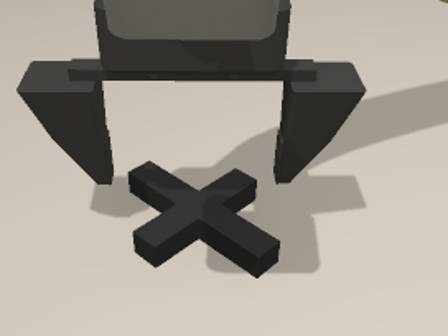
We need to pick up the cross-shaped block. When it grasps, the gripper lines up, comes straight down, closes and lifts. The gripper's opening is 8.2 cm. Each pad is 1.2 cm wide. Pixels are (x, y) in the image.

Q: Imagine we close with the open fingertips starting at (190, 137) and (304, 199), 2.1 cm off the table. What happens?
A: The fingers miss it, and close on air.
